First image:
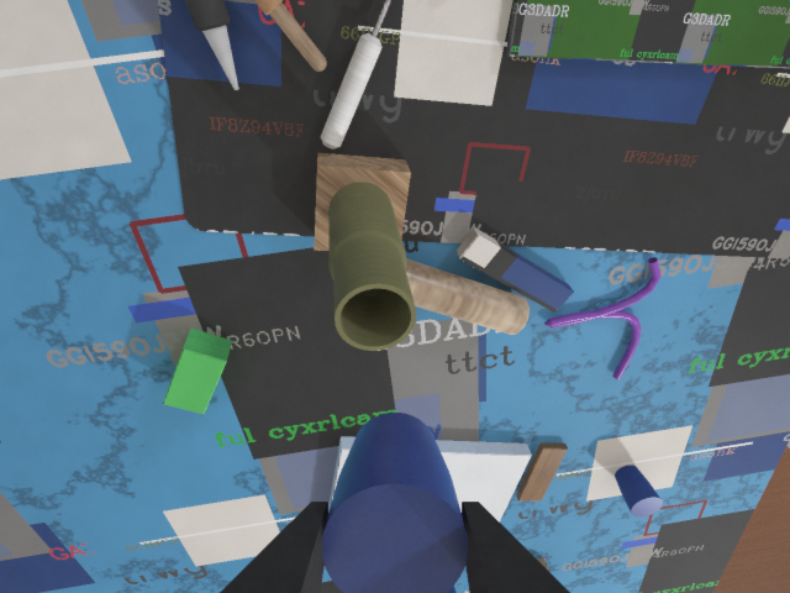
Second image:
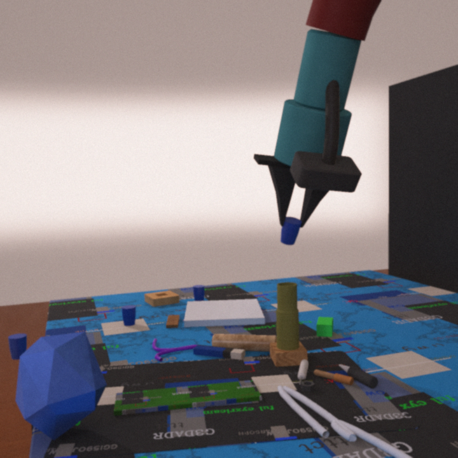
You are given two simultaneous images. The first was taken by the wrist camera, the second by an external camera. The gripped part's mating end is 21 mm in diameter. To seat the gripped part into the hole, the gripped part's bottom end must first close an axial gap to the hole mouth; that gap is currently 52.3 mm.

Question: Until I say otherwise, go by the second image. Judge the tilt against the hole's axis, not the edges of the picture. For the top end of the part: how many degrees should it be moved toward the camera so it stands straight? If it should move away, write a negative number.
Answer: -17°

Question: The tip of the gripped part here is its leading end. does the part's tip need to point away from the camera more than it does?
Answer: no

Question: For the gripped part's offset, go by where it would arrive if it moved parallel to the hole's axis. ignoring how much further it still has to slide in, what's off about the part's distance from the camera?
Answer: it's too close

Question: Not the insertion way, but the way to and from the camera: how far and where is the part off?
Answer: 3.4 mm too close to the camera

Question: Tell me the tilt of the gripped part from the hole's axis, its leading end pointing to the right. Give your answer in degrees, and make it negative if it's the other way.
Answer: -12

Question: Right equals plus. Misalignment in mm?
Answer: 1.5 mm
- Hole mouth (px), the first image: [375, 318]
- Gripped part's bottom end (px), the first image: [395, 450]
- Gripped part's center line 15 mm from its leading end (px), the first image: [395, 494]
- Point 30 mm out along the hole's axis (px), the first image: [385, 388]
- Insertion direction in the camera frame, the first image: [-0.11, -0.54, 0.83]
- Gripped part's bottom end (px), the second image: [287, 241]
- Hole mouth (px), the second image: [286, 284]
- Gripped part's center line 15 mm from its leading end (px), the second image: [290, 230]
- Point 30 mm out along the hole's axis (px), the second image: [286, 259]
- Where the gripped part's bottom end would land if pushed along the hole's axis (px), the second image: [288, 284]
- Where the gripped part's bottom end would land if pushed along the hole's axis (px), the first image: [374, 308]

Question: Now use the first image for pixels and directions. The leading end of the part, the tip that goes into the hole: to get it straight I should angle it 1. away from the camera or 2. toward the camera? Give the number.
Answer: 2

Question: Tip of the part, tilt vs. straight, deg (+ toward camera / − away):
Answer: -21°
